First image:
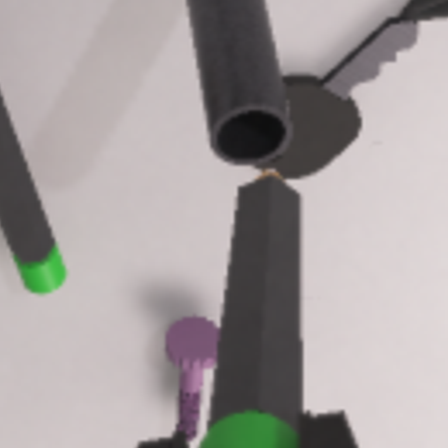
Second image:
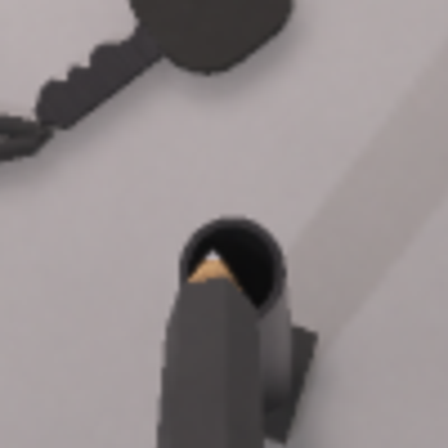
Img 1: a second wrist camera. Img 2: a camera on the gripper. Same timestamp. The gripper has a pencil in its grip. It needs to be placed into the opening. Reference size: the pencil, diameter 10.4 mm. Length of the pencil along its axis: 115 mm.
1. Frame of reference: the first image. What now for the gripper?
Tilt the pencil's back end 4° right and 32° away from the camera, pivoting on its leading end. Shift the pencil 1.8 mm left and 0.8 mm away from the camera. Then slide it straight in.
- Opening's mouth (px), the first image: (251, 136)
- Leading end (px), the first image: (269, 171)
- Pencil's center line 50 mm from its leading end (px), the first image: (263, 274)
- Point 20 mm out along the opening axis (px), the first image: (268, 229)
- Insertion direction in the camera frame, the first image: [-0.09, -0.82, 0.57]
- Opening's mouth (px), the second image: (232, 271)
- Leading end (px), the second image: (212, 258)
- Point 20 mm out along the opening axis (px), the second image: (223, 227)
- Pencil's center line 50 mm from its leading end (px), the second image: (209, 432)
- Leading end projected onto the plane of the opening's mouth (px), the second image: (217, 277)
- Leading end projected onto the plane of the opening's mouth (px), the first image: (261, 130)
